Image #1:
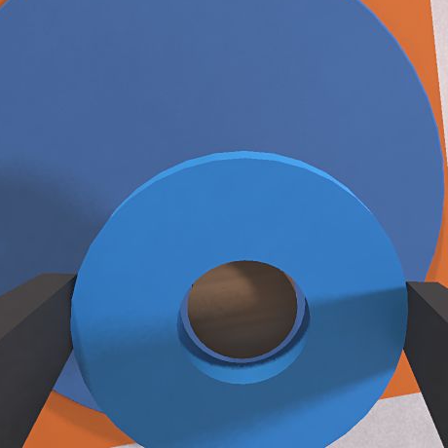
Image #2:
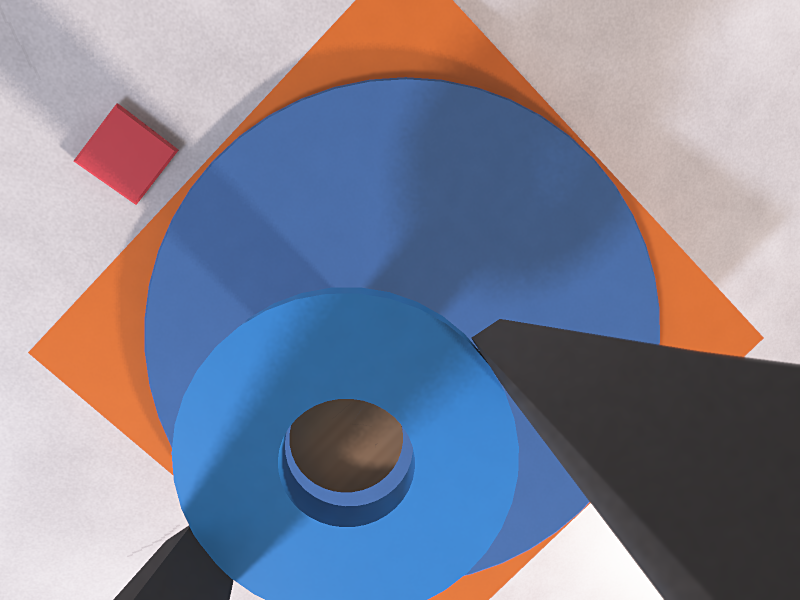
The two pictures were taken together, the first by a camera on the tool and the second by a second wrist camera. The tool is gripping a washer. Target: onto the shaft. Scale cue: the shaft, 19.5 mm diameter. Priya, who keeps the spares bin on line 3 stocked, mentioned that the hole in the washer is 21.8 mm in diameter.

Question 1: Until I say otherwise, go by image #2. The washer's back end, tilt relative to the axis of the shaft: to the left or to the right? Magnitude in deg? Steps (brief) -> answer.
Leading end at [349, 447]
10 mm back along its center line: [345, 473]
If it were straight, that would be at [347, 471]
The difference has a component of 1.8 px to the left
At about 6.52 px/mm, that's 1.8 / 6.52 = 0.3 mm
Its back end leans asin(0.3 / 10) = 2° that way, so its leading end points to the right
So: Left, 2°

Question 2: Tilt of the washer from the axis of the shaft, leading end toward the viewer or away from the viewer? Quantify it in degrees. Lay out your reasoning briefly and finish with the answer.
Leading end at [349, 447]
10 mm back along its center line: [345, 473]
If it were straight, that would be at [347, 471]
The difference has a component of 1.7 px away from the viewer
At about 6.17 px/mm, that's 1.7 / 6.17 = 0.3 mm
Its back end leans asin(0.3 / 10) = 2° that way, so its leading end points toward the viewer
So: Toward, 2°

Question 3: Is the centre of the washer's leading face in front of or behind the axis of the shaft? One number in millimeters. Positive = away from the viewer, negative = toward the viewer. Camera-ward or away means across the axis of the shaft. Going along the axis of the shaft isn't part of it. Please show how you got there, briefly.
Image #2: leading end at [349, 447], shaft at [346, 439]
Image #1: leading end at [243, 305], shaft at [242, 308]
Let g be the gap along the axis, d the offset away from image #2's camera, and s the offset to the right in image #2
s ≈ 0.6 mm
In image #2 it looks 1.3 mm out along the axis: 0.36 g + 0.93 d - 0.01 s = 1.3
In image #1 it looks -0.5 mm out along the axis: 0.42 g - 0.7 d - 0.57 s = -0.5
Solving: g = 1.2 mm, d = 0.9 mm
So: 0.9

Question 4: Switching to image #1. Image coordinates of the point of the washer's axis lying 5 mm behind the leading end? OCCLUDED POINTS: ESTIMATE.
[244, 318]

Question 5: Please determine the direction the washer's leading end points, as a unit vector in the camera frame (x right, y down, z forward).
[-0.10, -0.19, 0.98]

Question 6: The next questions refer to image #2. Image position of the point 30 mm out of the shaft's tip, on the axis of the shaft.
[337, 529]

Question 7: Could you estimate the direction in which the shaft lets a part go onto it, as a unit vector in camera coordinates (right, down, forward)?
[-0.05, -0.15, 0.99]

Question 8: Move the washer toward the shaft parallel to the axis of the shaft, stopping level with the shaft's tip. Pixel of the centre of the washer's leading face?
[349, 444]

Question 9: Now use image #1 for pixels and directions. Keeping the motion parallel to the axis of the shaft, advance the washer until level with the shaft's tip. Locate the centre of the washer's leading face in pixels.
[243, 302]
